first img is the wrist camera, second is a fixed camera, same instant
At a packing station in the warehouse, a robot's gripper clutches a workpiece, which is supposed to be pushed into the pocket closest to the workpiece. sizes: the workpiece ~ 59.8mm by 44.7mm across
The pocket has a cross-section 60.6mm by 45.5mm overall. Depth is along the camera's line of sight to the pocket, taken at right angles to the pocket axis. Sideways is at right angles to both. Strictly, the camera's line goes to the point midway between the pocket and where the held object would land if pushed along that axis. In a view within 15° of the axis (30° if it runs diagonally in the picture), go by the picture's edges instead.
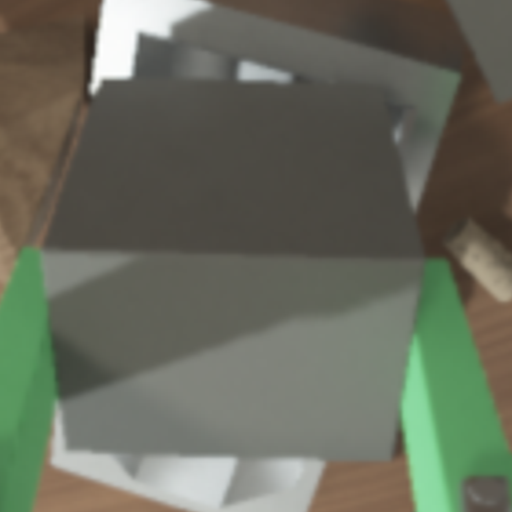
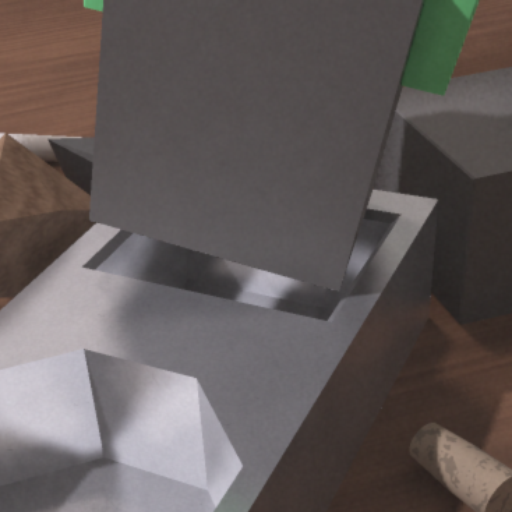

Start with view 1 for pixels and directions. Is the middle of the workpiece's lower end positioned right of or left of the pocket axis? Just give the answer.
left
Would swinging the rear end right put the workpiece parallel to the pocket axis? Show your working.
Leading end at (238, 170)
50 mm back along its center line: (232, 304)
If it were straight, that would be at (173, 296)
The difference has a component of 56.7 px right
At about 5.53 px/mm, that's 56.7 / 5.53 = 10.3 mm
Its rear end leans asin(10.3 / 50) = 12° that way, so its leading end points left
Answer: no
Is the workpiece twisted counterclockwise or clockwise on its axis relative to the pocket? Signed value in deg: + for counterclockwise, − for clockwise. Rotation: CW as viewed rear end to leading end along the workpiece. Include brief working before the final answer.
Across its leading end, its midline runs from (106, 166) to (369, 174)
Matched to the pocket, that would run from (107, 147) to (365, 193)
So it's rolled about 10° counterclockwise
Answer: 10
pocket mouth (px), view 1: (253, 161)
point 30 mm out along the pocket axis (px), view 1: (220, 227)
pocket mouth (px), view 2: (243, 240)
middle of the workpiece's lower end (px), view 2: (237, 208)
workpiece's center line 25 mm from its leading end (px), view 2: (253, 116)
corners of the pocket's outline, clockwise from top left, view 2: (92, 264), (179, 181), (391, 216), (326, 315)
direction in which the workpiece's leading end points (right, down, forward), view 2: [-0.11, 0.75, 0.65]
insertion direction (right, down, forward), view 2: [0.09, 0.80, 0.59]
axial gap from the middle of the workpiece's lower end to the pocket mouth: 8.0 mm
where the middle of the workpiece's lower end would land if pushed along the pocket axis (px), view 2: (238, 236)
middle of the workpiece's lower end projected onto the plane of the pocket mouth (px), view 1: (246, 154)
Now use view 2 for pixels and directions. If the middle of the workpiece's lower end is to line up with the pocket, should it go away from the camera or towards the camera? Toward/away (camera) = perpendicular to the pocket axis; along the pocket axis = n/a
towards
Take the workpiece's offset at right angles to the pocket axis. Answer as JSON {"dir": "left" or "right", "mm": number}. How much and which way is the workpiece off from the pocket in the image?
{"dir": "left", "mm": 1.2}
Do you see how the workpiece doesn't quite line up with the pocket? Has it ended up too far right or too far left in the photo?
It's ended up too far left.
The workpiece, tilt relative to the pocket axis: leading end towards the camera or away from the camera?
away
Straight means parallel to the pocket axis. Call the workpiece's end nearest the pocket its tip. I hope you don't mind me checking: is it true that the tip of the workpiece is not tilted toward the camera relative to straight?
Yes
